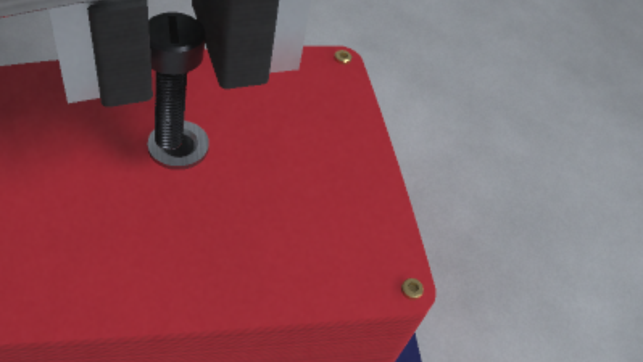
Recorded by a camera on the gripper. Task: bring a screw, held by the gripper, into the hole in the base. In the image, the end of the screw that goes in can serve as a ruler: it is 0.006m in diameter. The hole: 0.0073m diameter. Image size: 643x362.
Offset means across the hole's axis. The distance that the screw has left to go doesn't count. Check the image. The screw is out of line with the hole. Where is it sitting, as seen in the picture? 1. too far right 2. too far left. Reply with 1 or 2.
2
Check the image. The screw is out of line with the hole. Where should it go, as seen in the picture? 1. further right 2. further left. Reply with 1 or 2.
1
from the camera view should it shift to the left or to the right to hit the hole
to the right
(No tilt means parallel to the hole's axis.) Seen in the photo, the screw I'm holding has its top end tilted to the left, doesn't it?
No
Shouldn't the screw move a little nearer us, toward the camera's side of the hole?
No
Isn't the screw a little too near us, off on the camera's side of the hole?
Yes
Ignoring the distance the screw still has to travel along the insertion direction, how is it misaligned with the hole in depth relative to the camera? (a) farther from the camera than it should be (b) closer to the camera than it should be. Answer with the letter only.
b
